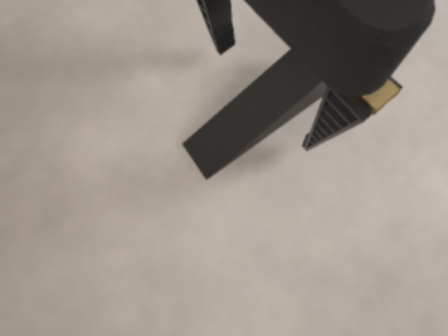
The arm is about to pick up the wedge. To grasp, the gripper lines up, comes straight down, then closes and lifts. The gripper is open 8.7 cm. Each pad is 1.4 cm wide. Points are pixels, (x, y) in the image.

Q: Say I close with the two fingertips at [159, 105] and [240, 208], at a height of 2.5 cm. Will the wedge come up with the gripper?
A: No.
